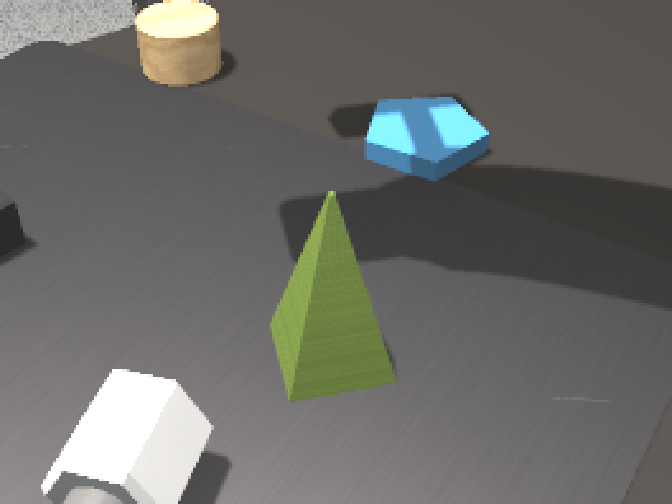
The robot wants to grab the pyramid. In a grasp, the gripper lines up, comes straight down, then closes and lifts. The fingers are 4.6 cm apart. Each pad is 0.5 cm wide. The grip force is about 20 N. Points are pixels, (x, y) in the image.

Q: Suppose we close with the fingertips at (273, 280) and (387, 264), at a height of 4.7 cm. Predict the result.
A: It's held firmly, and lifts cleanly.
